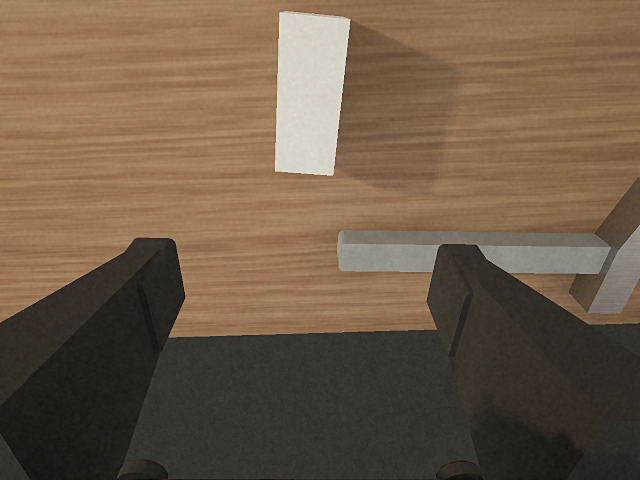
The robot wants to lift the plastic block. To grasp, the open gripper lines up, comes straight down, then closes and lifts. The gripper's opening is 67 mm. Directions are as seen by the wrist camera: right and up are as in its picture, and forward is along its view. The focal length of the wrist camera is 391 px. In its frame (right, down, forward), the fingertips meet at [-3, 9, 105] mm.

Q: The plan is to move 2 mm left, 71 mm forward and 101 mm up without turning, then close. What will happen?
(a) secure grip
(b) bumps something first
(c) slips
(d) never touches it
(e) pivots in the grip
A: a

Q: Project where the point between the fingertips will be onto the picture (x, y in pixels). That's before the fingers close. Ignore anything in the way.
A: [309, 35]

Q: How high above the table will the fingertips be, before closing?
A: 14 mm
